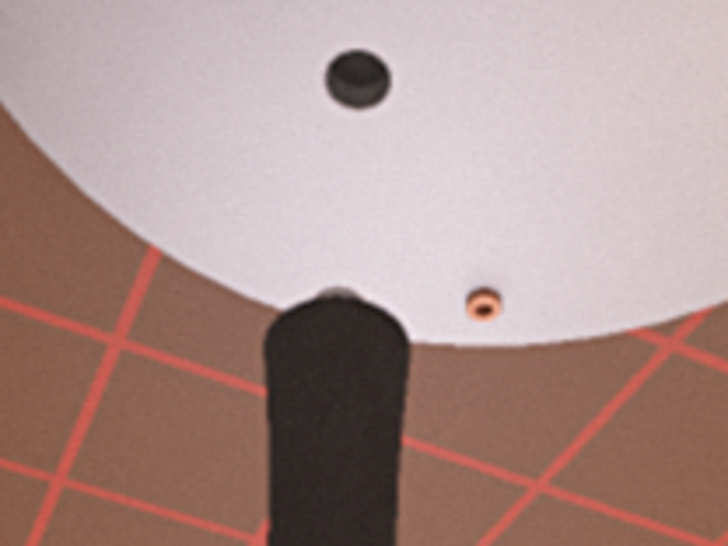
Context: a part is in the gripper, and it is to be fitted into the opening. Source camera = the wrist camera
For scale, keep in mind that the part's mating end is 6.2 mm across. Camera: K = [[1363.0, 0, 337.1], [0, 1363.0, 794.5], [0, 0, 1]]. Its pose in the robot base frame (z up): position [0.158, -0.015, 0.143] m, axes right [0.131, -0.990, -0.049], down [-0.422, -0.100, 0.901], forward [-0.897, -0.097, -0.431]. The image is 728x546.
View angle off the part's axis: 45°
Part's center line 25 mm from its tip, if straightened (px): (325,508)
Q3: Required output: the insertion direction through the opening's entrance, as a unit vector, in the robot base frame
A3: [0.00, 0.00, -1.00]
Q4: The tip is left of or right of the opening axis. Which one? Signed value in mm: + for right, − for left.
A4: -1
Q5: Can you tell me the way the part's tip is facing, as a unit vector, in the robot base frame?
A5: [0.00, 0.03, -1.00]
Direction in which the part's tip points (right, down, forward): [0.02, -0.90, 0.43]
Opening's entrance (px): (357,80)
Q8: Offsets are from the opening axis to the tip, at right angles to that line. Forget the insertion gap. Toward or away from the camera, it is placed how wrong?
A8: Too far away from the camera
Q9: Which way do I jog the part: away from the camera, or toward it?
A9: toward
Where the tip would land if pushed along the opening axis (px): (351,105)
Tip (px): (338,308)
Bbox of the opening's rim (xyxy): [325, 50, 390, 109]
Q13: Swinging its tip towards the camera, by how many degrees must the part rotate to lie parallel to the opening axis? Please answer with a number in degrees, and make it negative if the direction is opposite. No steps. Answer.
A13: 0
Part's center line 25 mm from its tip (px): (333,508)
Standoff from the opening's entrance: 30 mm
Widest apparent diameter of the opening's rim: 65 px
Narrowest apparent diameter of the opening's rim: 58 px
